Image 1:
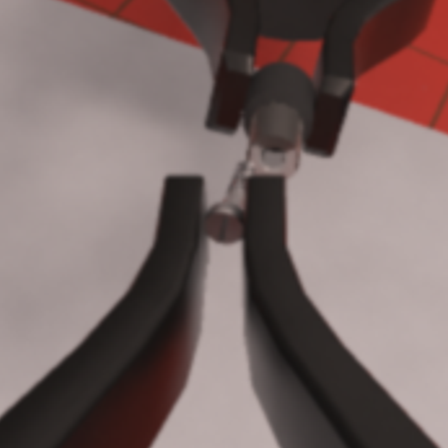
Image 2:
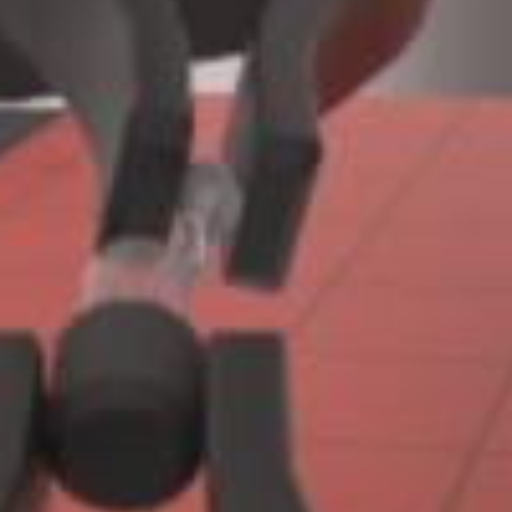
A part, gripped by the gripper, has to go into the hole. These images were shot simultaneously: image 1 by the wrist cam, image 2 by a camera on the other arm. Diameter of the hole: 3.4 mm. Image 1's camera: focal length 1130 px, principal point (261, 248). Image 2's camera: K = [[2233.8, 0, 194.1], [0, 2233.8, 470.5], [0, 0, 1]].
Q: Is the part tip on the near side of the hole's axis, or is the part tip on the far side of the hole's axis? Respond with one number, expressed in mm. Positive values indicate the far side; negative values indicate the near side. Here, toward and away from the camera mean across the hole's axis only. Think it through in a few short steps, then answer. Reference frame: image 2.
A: Image 2: tip at (185, 273), hole at (137, 285)
Image 1: tip at (246, 169), hole at (272, 159)
Let g be the gap along the axis, d the offset away from image 2's camera, and s the offset to the right in image 2
s ≈ 3.6 mm
In image 2 it looks 1.3 mm out along the axis: 0.47 g - 0.88 d + 0.02 s = 1.3
In image 1 it looks 1.9 mm out along the axis: 0.49 g + 0.87 d - 0.04 s = 1.9
Solving: g = 3.4 mm, d = 0.4 mm
Answer: +0.4
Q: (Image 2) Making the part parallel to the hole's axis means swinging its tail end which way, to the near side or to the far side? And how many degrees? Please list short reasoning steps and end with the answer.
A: Tip at (185, 273)
10 mm back along its center line: (201, 219)
If it were straight, that would be at (188, 214)
The difference has a component of 3.1 px to the far side
At about 11.24 px/mm, that's 3.1 / 11.24 = 0.3 mm
Its tail end leans asin(0.3 / 10) = 2° that way, so its tip points to the near side
Answer: Near side, 2°
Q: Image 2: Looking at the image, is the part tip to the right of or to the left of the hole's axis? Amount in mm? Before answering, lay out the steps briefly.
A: Tip at (185, 273), hole at (137, 285)
Gap along the axis ≈ 3.4 mm
Pushed straight in, it lands at (184, 294)
Its miss has a component of 47.5 px right
Scale that way ≈ 13.33 px/mm
Offset = 47.5 / 13.33 = 3.6 mm
Answer: Right, 3.6 mm
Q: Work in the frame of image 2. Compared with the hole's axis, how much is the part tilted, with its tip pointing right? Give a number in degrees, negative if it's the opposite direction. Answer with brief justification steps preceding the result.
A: Tip at (185, 273)
10 mm back along its center line: (201, 219)
If it were straight, that would be at (188, 214)
The difference has a component of 13.3 px right
At about 12.47 px/mm, that's 13.3 / 12.47 = 1.1 mm
Its tail end leans asin(1.1 / 10) = 6° that way, so its tip points left
Answer: -6
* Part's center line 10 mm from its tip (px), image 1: (232, 205)
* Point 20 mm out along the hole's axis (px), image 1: (263, 232)
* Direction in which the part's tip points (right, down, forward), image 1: [0.18, -0.55, 0.81]
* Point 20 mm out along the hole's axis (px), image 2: (148, 170)
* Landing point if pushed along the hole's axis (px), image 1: (248, 158)
